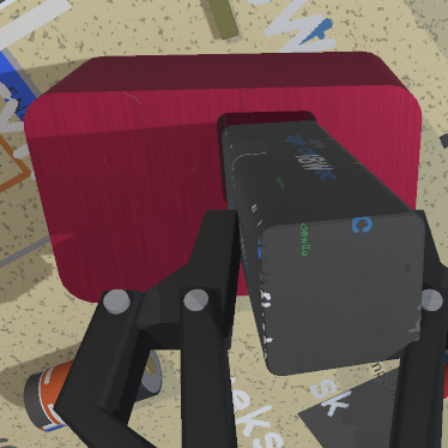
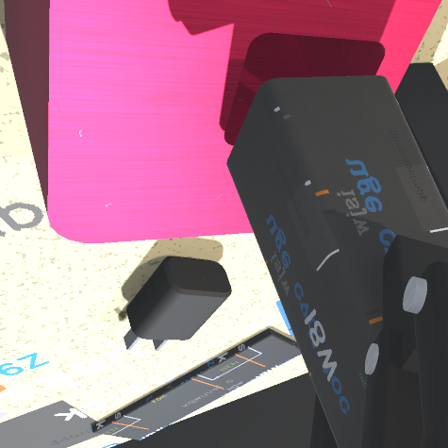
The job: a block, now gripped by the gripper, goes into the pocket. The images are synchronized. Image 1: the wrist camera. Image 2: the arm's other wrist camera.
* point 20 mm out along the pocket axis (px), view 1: [269, 185]
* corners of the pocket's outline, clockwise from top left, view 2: [252, 31], [390, 42], [342, 145], [220, 146]
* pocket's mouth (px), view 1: [268, 159]
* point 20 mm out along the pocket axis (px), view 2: [336, 171]
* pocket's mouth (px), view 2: [303, 95]
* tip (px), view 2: [304, 122]
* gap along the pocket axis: 5.8 mm
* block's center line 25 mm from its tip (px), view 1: [288, 197]
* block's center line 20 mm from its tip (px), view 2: [341, 208]
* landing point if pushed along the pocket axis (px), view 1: [273, 163]
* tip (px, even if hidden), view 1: [273, 170]
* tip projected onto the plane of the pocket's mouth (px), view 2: [295, 100]
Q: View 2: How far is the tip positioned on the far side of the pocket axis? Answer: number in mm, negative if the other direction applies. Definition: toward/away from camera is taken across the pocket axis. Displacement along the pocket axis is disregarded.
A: 0.4
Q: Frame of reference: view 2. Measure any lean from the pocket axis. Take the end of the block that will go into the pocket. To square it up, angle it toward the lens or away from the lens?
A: Away from the lens
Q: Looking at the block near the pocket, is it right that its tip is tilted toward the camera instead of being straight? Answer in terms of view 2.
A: Yes
